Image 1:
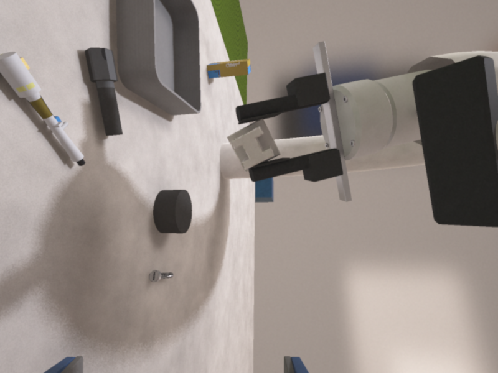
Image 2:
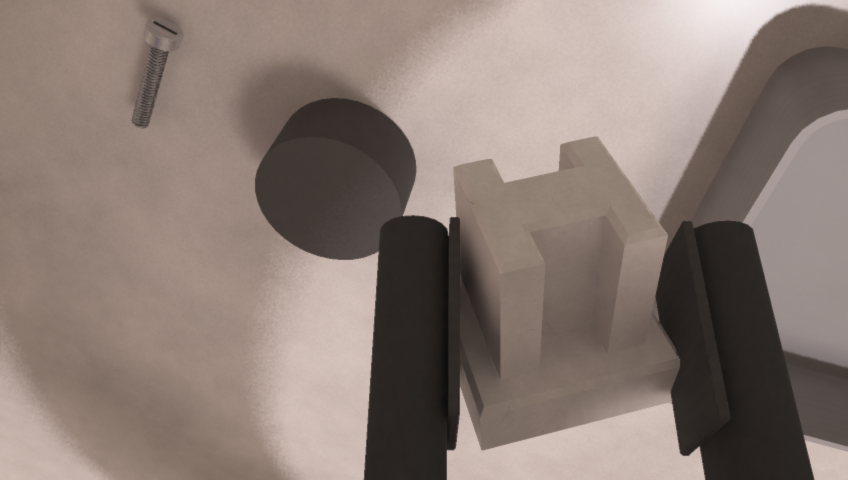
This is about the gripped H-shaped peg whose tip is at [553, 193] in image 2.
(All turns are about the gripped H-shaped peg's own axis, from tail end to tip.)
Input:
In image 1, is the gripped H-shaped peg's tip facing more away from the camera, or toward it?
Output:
Toward

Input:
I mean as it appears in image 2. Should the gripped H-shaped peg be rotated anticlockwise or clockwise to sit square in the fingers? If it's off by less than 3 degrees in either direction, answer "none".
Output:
Clockwise

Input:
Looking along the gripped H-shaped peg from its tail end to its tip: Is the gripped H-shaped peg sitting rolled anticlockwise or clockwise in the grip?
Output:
Clockwise

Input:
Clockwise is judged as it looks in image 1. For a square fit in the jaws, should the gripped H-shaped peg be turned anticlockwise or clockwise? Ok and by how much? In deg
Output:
Clockwise, 15 degrees

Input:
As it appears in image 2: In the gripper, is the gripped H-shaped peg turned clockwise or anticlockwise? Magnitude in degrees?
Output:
Anticlockwise, 15 degrees
